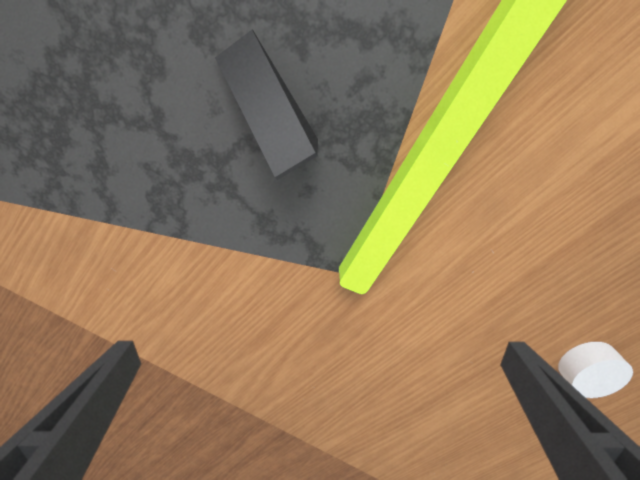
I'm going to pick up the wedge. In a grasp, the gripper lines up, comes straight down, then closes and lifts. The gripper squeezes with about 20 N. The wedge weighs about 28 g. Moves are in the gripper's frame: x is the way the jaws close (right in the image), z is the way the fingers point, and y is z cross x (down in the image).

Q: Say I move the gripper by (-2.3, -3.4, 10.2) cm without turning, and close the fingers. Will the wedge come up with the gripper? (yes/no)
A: no
